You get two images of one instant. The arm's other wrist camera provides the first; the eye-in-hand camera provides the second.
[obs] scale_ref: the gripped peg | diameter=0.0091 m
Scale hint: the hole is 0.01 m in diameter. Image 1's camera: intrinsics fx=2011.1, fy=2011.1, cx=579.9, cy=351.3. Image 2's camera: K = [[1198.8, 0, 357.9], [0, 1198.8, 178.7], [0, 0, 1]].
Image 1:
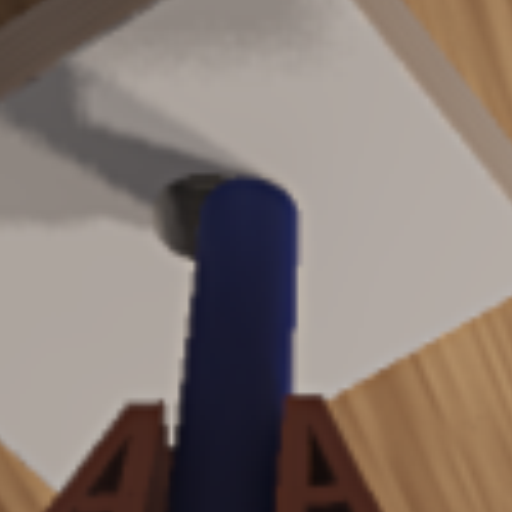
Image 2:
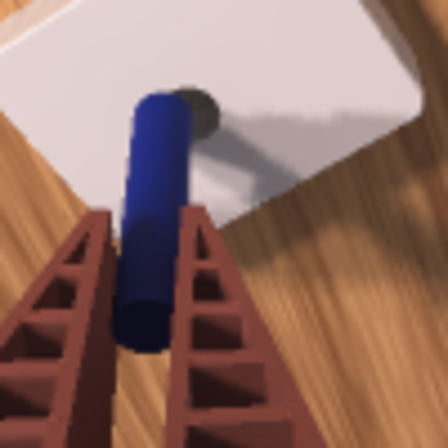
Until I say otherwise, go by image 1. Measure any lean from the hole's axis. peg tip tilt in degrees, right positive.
2
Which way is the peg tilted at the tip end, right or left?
Right
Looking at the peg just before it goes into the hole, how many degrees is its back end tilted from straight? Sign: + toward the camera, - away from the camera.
+3°
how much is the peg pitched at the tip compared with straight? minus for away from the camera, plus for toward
-3°
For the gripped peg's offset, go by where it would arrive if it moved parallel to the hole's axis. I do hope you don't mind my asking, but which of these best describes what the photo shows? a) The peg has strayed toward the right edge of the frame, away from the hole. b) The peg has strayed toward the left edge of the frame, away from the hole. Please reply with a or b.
a
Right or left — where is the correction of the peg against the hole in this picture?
Left
